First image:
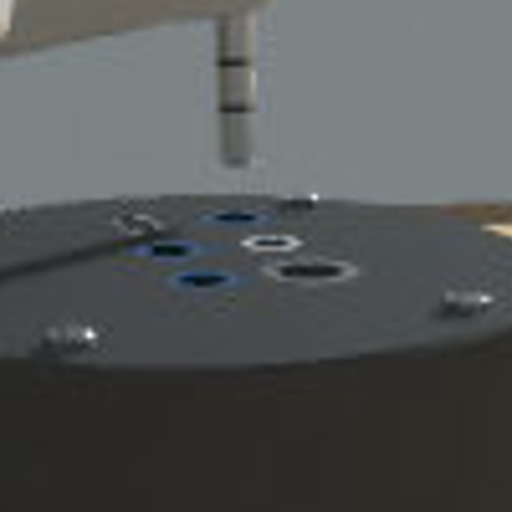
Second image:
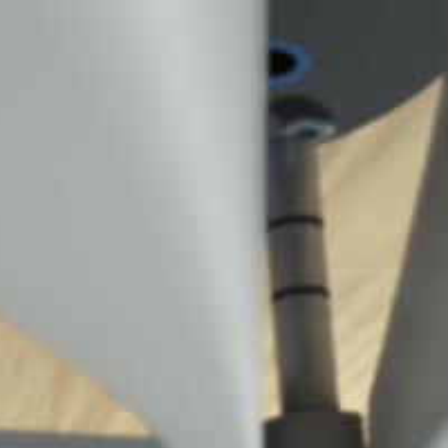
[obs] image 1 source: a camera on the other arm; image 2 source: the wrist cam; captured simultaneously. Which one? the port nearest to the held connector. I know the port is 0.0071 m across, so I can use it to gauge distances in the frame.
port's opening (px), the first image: [235, 218]
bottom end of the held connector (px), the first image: [237, 164]
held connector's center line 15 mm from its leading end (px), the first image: [235, 73]
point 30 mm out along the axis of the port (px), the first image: [235, 35]
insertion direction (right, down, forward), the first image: [-0.01, 0.99, 0.13]
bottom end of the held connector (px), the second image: [287, 143]
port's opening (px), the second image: [264, 62]
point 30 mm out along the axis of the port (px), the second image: [264, 339]
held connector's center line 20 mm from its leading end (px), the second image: [302, 326]
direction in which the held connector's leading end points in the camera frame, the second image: [-0.08, -0.99, 0.10]
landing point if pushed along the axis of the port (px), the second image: [287, 68]
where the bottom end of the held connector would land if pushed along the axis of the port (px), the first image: [237, 214]
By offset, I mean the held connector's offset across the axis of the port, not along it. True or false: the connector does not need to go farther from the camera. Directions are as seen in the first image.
True
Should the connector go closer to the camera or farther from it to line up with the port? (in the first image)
Closer
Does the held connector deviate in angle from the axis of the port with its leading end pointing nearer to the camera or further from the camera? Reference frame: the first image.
nearer
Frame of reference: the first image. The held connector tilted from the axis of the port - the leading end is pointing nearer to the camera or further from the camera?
nearer
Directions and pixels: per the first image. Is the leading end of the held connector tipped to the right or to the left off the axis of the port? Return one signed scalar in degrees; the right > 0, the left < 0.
1
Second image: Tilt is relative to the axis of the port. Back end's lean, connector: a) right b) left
a
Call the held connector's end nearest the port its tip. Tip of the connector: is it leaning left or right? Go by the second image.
Left.
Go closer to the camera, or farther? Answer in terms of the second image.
Closer.
